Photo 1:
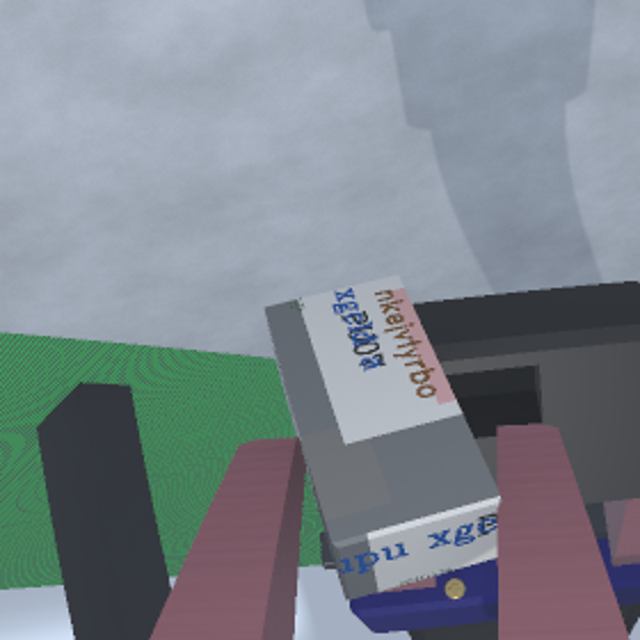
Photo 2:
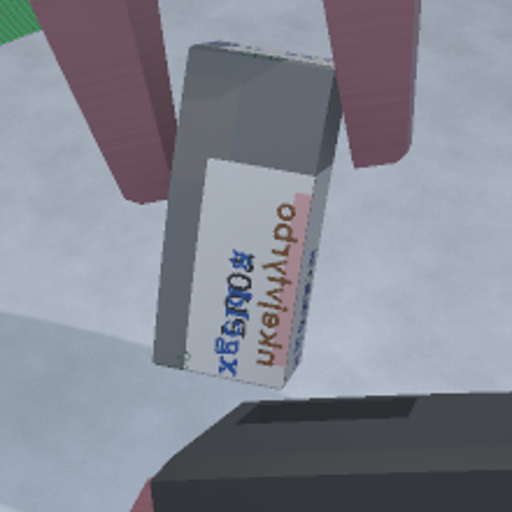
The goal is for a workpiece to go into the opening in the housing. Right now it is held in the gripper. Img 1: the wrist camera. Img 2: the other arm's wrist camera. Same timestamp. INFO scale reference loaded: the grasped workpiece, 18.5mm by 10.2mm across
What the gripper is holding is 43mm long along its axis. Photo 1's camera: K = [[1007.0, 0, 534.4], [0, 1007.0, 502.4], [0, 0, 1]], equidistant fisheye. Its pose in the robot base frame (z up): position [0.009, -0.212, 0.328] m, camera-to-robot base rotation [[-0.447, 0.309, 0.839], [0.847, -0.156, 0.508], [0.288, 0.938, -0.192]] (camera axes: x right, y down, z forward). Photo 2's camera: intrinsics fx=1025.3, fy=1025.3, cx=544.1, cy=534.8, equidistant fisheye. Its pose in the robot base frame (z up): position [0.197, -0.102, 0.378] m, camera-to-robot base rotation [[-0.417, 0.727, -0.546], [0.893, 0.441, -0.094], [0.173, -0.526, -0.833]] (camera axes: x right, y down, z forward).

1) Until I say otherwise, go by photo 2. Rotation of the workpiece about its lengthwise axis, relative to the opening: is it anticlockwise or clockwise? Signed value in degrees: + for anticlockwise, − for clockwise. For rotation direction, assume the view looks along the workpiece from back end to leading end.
-1
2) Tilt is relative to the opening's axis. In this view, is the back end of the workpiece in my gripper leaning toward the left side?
No
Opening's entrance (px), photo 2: (328, 410)
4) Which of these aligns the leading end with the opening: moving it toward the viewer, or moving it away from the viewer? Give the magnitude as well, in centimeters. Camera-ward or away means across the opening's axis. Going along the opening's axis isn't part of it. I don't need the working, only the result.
2.26 cm toward
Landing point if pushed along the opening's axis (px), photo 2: (229, 388)
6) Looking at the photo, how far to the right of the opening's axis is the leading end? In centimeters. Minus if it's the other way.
-1.24
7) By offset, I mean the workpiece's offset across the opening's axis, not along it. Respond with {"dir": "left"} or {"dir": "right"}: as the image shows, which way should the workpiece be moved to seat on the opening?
{"dir": "right"}
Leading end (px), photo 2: (227, 365)
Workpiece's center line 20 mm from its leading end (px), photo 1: (370, 414)
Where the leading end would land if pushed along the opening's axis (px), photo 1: (337, 307)
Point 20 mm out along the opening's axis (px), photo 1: (483, 487)
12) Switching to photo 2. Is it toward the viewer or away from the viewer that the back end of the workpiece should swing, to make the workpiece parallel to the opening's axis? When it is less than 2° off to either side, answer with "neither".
Away
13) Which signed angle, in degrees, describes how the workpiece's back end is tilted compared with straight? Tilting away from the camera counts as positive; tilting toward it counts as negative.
-15°
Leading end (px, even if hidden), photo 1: (335, 318)
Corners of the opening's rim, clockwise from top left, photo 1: (402, 380), (539, 364), (543, 430), (413, 445)
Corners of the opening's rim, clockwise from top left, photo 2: (233, 424), (258, 404), (418, 397), (407, 417)
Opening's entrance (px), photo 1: (474, 405)
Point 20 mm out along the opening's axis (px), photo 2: (318, 239)
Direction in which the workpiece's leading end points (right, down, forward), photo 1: [-0.35, -0.71, 0.61]
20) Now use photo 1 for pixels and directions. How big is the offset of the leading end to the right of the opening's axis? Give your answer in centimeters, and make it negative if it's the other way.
-1.99
